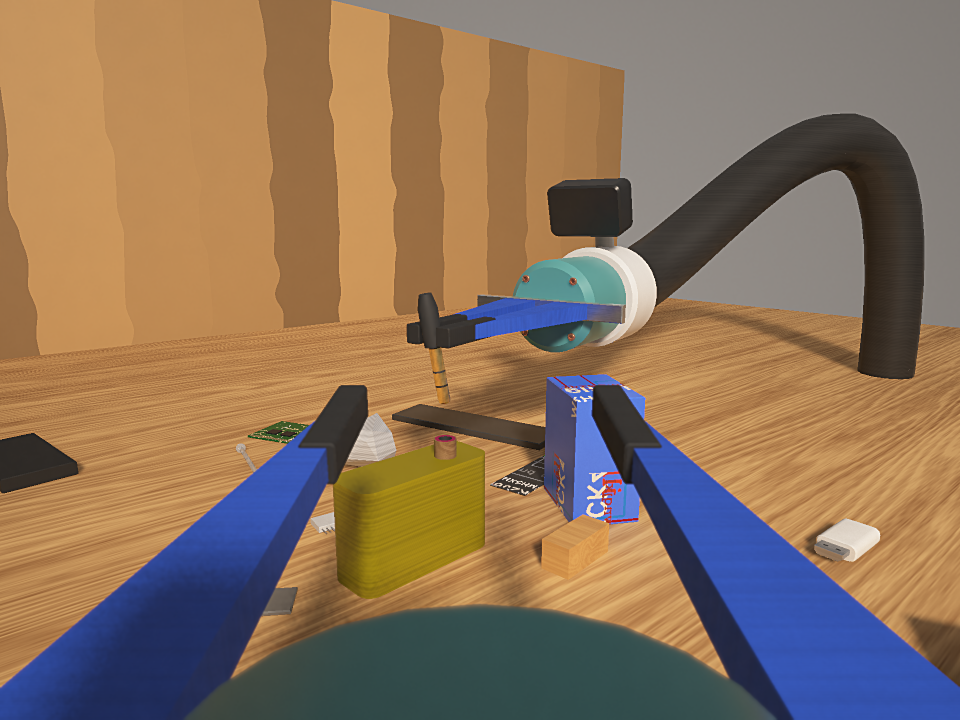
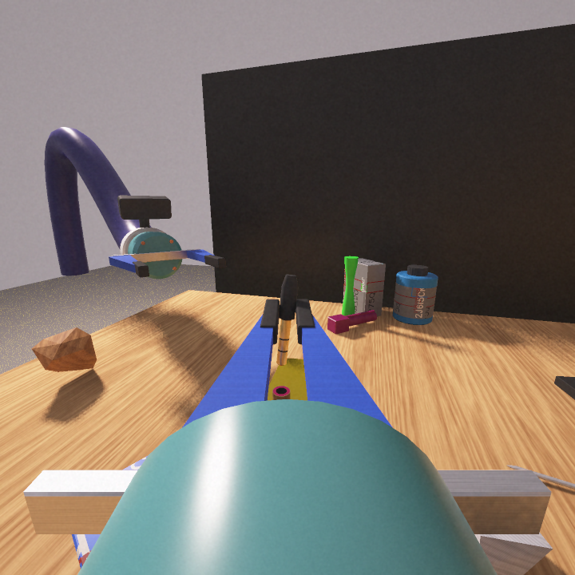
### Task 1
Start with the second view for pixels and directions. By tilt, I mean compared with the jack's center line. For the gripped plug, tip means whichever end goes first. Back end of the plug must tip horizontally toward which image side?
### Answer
Left
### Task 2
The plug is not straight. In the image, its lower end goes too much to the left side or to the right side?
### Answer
left
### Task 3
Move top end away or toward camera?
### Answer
toward
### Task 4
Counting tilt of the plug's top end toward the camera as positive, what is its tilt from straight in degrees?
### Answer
-7°
